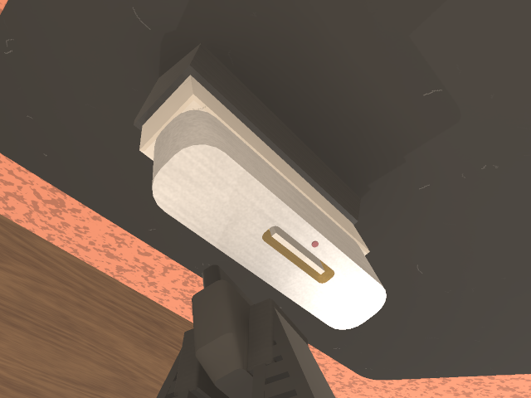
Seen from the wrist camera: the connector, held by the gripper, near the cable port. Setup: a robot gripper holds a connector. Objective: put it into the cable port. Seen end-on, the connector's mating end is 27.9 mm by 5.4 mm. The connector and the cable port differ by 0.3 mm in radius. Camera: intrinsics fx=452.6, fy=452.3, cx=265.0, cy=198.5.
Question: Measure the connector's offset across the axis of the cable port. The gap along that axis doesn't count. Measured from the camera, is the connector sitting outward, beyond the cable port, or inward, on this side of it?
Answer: Outward

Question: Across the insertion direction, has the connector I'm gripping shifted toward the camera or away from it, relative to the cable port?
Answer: It has shifted away from the camera.

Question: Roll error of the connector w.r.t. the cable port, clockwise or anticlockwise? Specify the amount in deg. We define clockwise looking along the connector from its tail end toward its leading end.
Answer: clockwise, 12.1°

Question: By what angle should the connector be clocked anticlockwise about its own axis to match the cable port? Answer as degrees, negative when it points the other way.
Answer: 12.1

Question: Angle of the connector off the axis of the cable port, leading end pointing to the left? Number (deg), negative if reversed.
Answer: 0.0
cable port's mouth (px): (300, 256)
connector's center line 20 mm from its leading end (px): (245, 350)
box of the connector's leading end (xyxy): [202, 264, 264, 323]
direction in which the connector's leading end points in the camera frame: [-0.18, -0.51, 0.84]
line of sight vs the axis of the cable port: 41.2°
